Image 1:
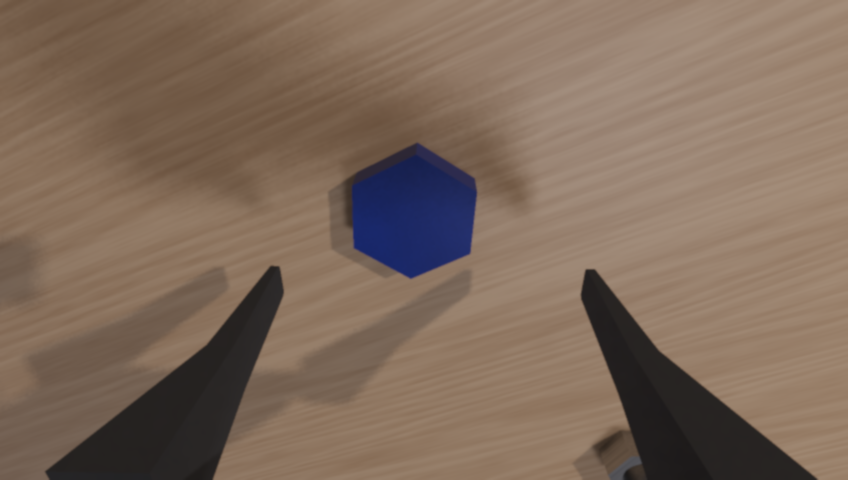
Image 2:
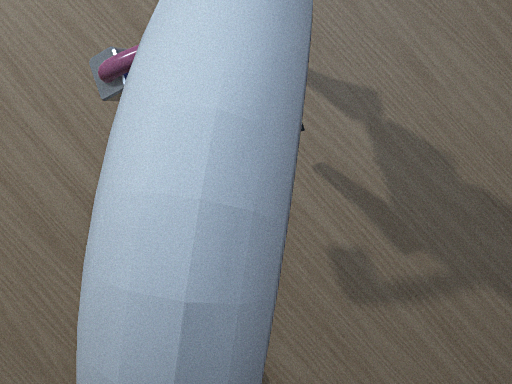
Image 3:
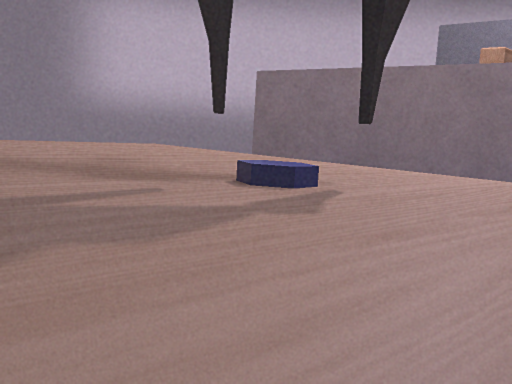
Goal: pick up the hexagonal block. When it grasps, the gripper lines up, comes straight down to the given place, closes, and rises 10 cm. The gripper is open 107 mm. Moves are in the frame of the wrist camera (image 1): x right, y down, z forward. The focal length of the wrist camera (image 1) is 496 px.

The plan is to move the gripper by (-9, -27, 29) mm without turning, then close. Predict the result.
It's held firmly, and lifts cleanly.
